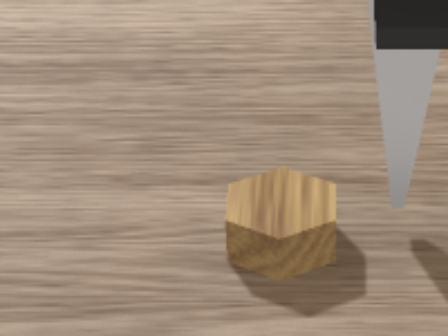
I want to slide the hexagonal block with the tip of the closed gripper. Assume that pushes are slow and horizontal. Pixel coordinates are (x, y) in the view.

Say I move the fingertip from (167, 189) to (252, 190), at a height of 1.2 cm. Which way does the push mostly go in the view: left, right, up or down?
right

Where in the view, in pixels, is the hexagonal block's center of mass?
(281, 222)

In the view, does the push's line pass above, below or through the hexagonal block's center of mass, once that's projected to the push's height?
Above it

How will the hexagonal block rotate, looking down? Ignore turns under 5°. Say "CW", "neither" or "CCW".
CW
